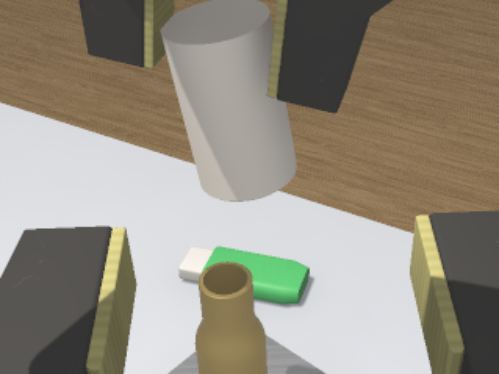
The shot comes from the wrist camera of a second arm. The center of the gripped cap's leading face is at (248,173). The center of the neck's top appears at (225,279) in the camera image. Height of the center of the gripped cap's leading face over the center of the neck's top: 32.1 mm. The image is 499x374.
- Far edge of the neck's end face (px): (224,261)
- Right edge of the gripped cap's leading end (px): (296,165)
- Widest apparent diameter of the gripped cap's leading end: 98 px
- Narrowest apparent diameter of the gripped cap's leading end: 53 px
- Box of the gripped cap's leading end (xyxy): [200, 147, 297, 202]
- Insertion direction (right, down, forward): [0.00, 0.79, 0.61]
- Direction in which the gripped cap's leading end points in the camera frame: [0.14, 0.80, 0.58]
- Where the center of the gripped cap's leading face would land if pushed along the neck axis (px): (255,303)
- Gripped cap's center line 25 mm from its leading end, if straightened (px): (241,45)
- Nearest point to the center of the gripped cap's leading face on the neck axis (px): (214,151)
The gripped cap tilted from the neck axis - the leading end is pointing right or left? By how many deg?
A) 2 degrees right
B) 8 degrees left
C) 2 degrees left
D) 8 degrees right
D
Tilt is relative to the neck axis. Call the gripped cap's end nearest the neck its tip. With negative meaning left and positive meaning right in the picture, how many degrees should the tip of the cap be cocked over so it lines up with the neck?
-8°
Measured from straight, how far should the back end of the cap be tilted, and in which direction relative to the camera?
3°, toward the camera
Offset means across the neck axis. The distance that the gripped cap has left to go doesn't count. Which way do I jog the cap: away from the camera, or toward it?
away
